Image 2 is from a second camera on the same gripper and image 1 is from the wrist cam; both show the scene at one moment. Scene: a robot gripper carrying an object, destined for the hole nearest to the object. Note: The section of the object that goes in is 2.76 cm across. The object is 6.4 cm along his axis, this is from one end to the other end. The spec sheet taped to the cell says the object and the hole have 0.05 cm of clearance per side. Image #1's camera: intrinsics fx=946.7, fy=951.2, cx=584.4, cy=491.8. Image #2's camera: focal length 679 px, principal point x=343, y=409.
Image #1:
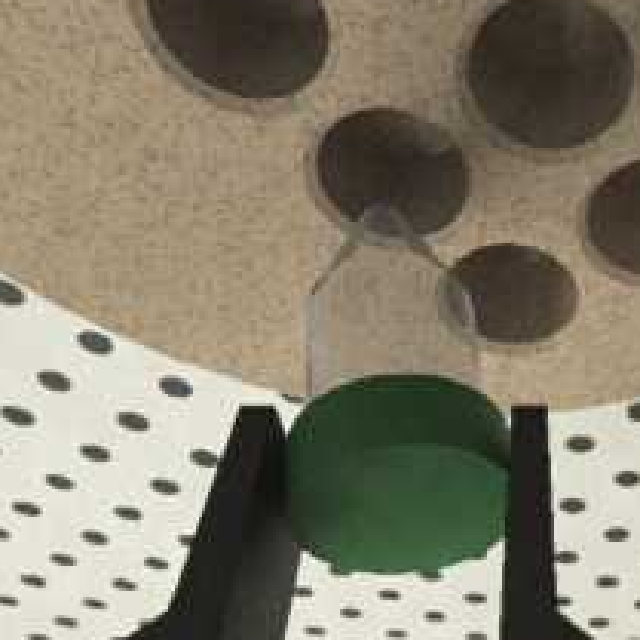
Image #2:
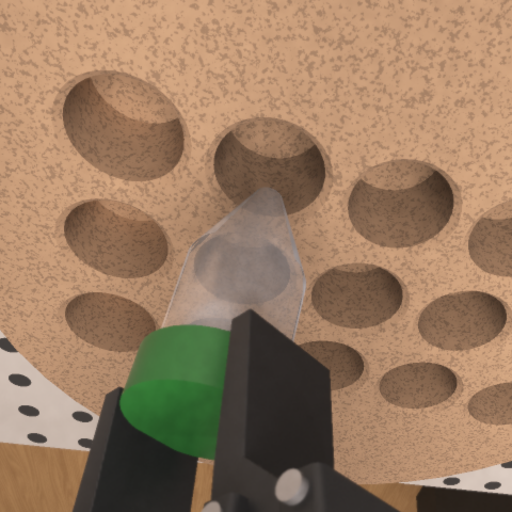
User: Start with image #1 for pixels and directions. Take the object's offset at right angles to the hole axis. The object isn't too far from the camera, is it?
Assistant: Yes, it is.
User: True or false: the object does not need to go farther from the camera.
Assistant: True
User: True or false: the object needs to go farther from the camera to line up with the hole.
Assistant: False
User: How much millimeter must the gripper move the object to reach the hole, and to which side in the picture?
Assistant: 0.8 mm to the right
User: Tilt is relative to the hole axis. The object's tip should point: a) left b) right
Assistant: b
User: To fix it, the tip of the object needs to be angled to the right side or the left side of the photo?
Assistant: It needs to be angled to the right side.
